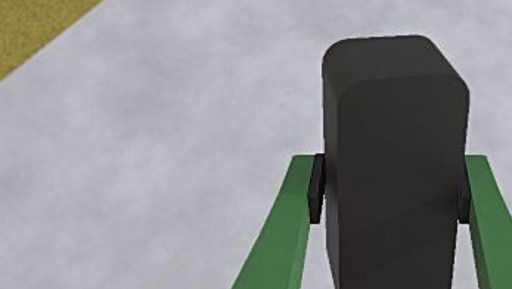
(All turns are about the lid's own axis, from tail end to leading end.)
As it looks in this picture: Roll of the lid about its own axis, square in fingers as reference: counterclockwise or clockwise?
clockwise
